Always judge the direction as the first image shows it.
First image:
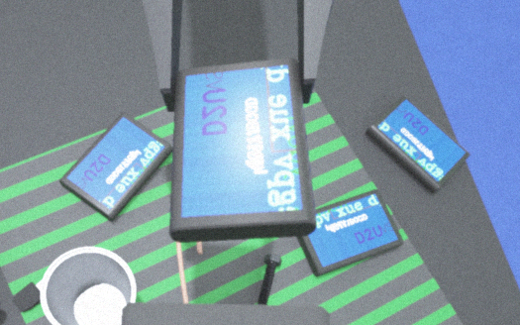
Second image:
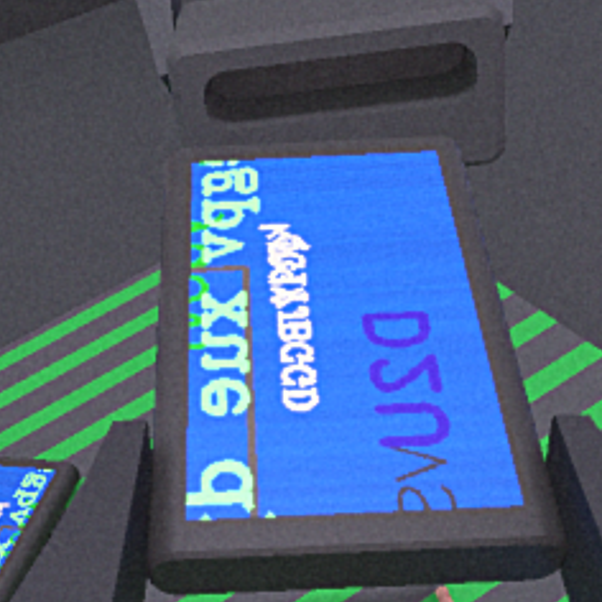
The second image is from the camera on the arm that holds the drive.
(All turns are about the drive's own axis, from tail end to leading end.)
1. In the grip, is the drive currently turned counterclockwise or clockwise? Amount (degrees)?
Counterclockwise, 0.3 deg

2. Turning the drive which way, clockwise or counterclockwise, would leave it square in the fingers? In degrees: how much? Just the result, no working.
Clockwise, 0.3 deg
